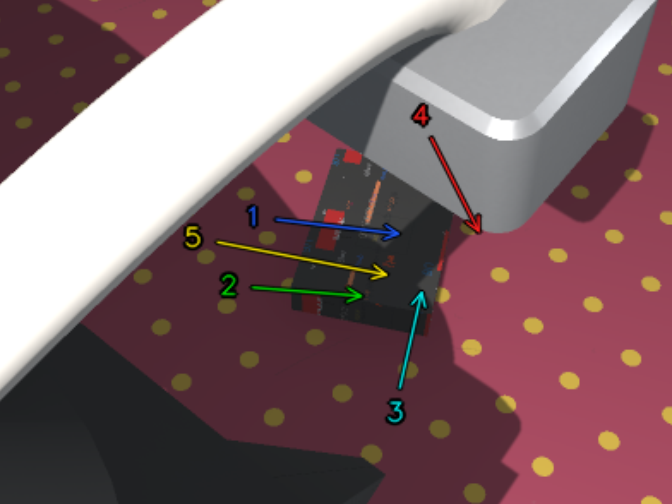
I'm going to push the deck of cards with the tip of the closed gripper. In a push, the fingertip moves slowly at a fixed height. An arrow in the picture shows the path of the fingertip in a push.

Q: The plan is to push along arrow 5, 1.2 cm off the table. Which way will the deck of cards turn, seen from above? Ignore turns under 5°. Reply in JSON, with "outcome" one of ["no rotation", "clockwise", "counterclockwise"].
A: {"outcome": "counterclockwise"}
